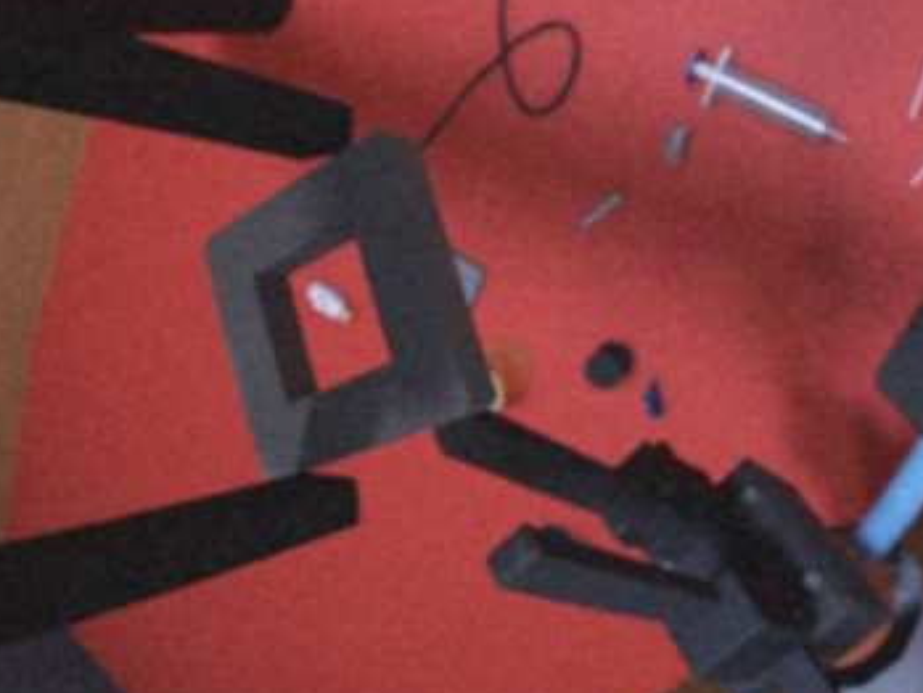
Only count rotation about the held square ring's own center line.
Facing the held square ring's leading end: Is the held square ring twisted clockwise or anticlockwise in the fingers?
Clockwise
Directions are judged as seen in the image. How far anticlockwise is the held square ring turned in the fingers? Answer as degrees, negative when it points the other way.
+19
